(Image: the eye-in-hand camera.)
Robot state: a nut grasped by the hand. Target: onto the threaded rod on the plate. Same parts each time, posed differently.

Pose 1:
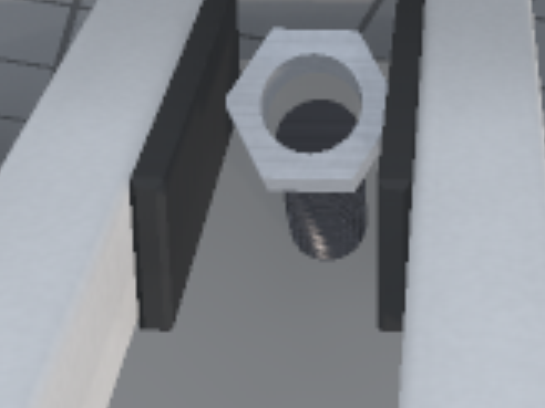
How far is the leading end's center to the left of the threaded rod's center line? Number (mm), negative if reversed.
0
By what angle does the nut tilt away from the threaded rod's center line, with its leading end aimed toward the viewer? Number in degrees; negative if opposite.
-14
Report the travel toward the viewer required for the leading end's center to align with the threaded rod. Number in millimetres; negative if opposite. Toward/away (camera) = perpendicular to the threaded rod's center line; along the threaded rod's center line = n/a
0
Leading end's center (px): (315, 119)
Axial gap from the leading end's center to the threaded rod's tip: 3 mm

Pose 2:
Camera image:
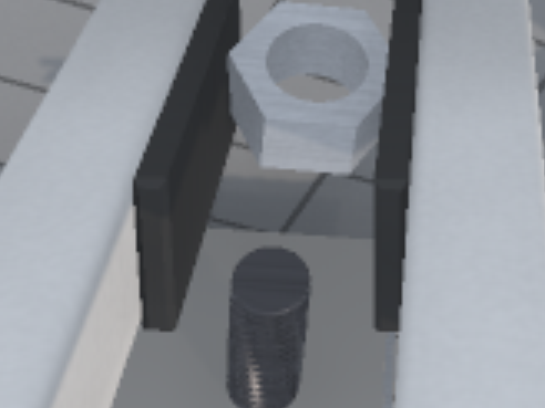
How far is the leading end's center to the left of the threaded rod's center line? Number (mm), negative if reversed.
-2
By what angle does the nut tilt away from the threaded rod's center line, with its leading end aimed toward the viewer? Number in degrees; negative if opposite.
1
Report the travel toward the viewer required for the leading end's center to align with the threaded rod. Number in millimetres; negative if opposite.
0
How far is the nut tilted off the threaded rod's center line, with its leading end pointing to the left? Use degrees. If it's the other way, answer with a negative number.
2
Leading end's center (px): (310, 112)
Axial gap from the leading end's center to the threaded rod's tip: 26 mm
